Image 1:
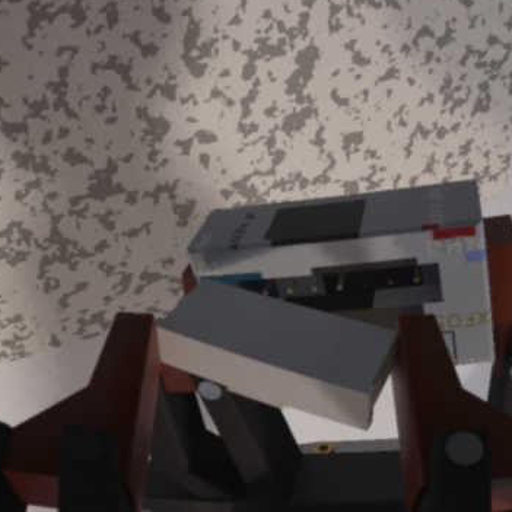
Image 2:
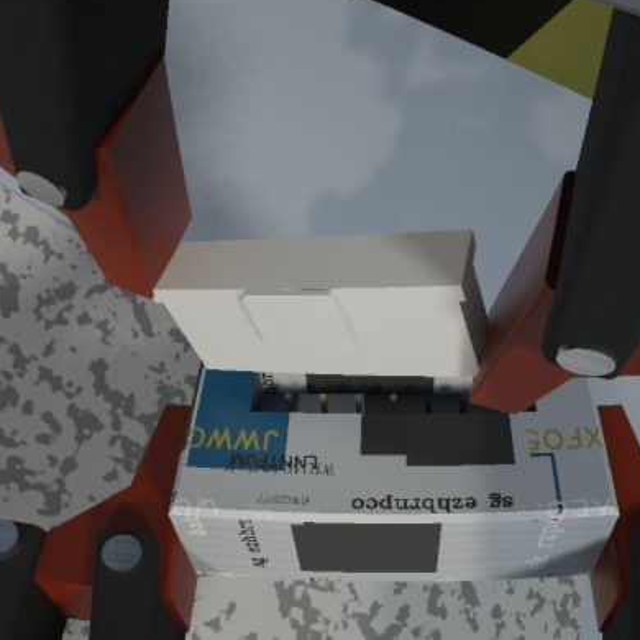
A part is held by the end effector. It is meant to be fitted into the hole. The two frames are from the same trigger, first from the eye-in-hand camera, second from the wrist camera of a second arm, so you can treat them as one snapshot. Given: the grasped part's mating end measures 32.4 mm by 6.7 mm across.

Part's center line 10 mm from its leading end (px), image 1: (268, 359)
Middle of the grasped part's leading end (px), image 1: (297, 320)
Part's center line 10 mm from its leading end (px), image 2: (313, 291)
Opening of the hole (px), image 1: (338, 292)
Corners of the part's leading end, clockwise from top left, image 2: (227, 327), (490, 327), (481, 378), (208, 370)
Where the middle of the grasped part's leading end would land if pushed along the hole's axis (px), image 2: (345, 390)
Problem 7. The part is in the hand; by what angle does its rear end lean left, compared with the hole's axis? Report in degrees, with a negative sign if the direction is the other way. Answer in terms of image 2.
14.9
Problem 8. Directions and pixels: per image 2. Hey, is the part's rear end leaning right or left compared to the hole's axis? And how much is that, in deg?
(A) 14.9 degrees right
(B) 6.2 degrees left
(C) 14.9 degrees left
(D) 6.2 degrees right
C
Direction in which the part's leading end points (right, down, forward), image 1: [0.43, -0.36, 0.83]
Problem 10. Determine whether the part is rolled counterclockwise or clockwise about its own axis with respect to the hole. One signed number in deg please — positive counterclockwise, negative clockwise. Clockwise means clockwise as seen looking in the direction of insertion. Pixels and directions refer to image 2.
-12.7
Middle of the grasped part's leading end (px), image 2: (342, 351)
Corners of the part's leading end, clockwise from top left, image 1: (205, 276), (399, 330), (395, 363), (208, 309)
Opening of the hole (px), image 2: (393, 389)
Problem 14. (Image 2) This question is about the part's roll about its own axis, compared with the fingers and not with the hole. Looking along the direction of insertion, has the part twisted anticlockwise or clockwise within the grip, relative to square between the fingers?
anticlockwise
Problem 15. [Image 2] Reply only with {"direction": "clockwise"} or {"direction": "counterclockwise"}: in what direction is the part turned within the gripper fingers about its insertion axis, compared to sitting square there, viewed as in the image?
{"direction": "counterclockwise"}
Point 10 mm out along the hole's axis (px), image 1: (329, 327)
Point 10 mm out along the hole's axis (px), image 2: (393, 331)
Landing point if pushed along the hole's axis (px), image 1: (304, 296)
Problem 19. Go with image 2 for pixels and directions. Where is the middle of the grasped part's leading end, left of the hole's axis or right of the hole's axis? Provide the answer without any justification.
Left
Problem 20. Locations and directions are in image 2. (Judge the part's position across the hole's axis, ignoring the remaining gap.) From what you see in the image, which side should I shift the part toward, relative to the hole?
The right
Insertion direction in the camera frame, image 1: [0.20, -0.31, 0.93]
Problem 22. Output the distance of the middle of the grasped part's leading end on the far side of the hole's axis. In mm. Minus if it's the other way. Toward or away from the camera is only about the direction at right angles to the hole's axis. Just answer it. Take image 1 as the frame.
2.5
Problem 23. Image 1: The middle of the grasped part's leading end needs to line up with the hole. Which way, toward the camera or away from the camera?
Toward
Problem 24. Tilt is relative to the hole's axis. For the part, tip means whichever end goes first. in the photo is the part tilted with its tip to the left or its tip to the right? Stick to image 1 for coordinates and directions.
right
